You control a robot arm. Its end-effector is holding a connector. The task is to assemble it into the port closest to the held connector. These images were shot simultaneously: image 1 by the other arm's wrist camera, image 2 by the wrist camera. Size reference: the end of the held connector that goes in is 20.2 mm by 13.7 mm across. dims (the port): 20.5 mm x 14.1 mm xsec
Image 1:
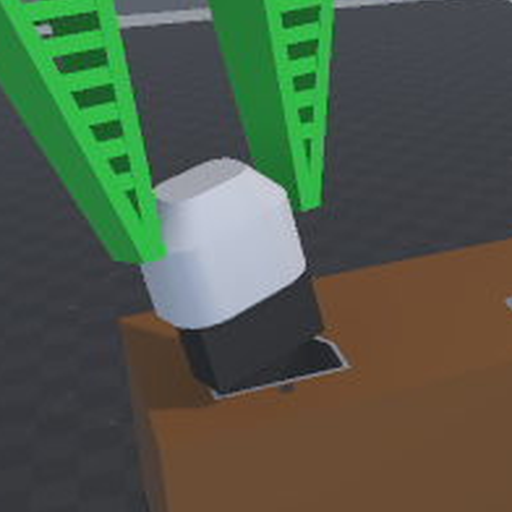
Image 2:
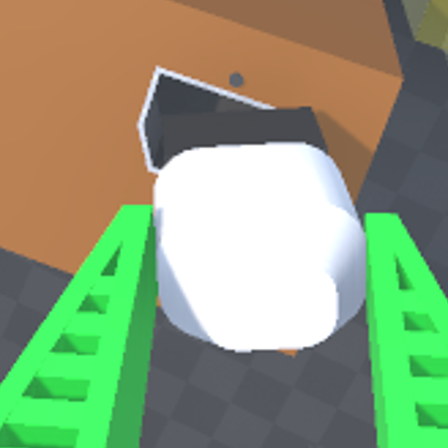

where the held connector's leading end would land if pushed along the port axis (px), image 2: (239, 143)
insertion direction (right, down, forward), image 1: [0.02, 0.95, 0.32]
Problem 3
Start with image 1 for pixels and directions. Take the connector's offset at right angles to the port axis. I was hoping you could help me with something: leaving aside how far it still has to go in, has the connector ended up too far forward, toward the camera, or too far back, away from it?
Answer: forward
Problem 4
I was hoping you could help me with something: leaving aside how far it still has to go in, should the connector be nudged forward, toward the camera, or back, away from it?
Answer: back
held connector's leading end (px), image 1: (251, 349)
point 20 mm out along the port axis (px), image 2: (201, 218)
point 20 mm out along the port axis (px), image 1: (261, 250)
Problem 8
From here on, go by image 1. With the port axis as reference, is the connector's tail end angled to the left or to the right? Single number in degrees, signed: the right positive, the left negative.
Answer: -9
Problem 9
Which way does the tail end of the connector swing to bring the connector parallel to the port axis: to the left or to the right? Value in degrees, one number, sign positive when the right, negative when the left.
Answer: +9
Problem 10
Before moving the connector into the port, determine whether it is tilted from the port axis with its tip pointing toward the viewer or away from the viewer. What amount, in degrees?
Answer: 3° away
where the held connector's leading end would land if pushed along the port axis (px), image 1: (253, 368)
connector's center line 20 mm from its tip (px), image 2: (256, 245)
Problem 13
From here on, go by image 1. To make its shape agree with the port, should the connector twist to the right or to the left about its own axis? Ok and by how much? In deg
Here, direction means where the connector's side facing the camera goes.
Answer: 20° left
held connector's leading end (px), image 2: (237, 156)
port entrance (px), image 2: (214, 141)
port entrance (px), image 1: (272, 361)
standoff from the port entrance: 3.5 mm
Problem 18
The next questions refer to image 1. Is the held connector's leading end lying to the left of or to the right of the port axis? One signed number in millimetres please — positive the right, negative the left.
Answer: -3.1
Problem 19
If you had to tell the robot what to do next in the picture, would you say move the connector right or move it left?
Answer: I'd say move it right.
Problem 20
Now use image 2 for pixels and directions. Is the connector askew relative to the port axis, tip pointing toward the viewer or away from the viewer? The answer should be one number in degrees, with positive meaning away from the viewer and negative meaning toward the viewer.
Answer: -1
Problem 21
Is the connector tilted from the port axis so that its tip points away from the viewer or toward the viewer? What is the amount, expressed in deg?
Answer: 1° toward
